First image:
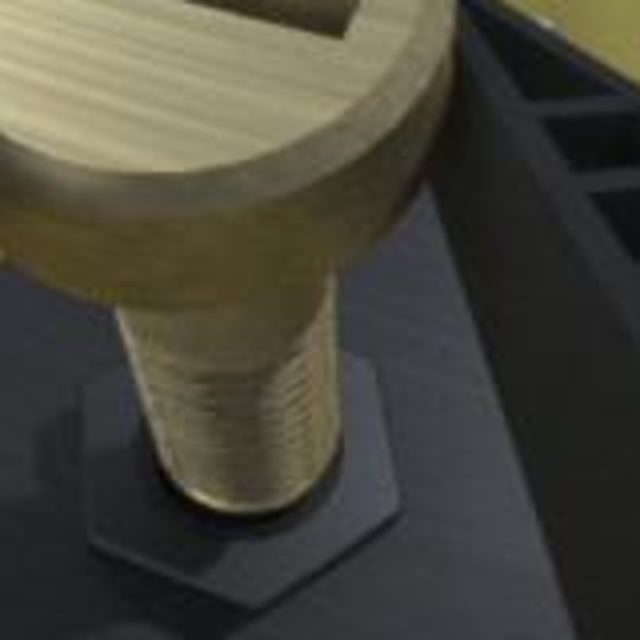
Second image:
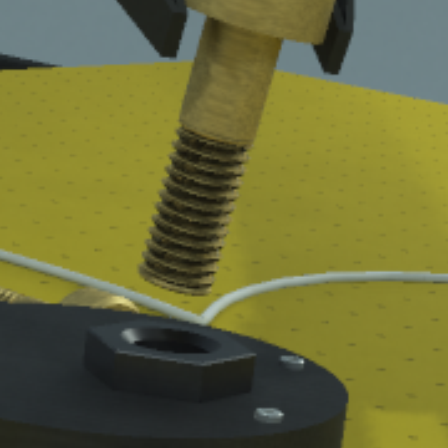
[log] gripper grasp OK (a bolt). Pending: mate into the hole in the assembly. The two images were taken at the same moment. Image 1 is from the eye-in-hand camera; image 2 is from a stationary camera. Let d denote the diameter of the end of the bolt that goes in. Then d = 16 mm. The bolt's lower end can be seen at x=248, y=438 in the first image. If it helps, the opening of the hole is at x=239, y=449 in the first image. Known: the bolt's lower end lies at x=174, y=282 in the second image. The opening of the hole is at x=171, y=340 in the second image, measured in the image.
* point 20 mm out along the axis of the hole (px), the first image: x=256, y=381
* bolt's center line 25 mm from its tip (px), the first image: x=228, y=317
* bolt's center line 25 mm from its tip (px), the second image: x=207, y=163
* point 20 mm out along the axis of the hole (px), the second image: x=182, y=242
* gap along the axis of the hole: 11.2 mm
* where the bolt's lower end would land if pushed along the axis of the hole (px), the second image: x=168, y=337
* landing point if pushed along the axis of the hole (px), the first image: x=239, y=472
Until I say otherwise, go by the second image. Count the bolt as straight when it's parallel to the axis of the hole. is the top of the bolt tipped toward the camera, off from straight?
yes
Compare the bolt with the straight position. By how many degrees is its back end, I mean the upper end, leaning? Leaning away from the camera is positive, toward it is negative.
-2°
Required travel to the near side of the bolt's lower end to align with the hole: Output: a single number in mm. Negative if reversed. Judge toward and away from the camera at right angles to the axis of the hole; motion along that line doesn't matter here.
2.5
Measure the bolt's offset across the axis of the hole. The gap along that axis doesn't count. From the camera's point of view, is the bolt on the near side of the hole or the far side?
The far side.
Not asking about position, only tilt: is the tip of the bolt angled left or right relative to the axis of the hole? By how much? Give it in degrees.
9° left
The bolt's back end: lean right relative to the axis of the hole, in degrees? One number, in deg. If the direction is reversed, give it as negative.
9
